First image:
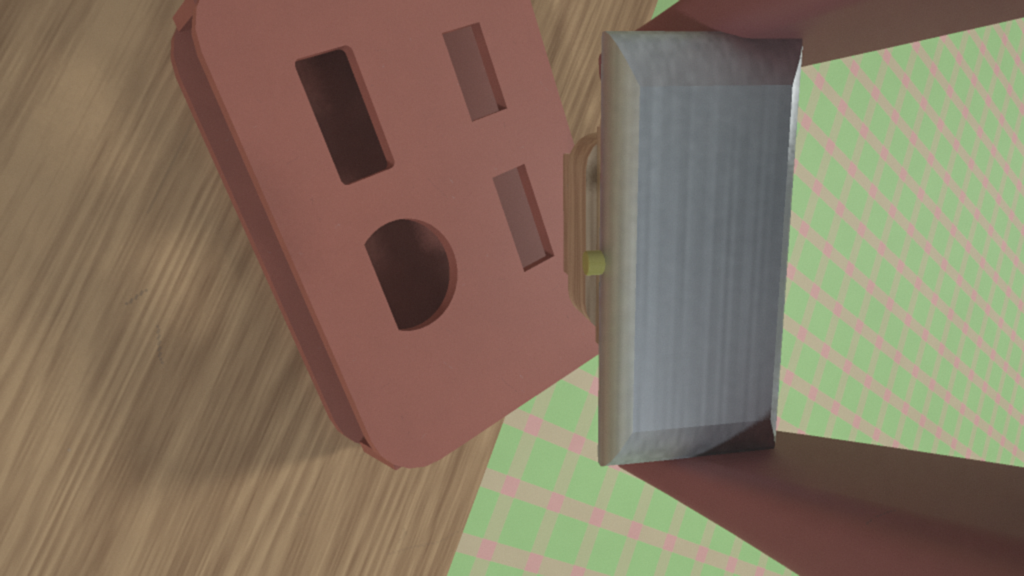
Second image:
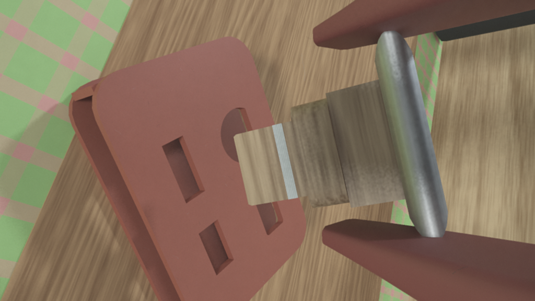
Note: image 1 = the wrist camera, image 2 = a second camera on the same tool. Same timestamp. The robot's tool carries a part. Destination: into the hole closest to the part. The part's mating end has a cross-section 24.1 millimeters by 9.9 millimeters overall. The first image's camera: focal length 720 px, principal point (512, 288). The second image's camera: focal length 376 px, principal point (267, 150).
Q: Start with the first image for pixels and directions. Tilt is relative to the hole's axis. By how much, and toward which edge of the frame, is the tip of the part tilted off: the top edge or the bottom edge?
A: 8° toward the top edge
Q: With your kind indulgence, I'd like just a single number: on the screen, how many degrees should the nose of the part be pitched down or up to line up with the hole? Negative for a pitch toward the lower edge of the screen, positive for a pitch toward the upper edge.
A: -8°
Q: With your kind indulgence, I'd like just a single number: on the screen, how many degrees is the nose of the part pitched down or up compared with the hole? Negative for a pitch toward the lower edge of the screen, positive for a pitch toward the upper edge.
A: +8°
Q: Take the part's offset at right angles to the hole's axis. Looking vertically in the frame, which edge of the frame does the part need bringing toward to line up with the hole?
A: The bottom edge
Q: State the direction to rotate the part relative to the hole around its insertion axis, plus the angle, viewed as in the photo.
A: counterclockwise, 18°
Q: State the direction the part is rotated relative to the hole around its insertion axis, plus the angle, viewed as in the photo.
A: clockwise, 18°
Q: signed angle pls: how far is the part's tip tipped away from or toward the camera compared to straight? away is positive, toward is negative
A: +25°
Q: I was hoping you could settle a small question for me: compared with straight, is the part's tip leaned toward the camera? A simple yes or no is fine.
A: No
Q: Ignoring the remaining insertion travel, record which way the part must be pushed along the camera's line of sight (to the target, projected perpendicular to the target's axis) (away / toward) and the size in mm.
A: Away, 5 mm
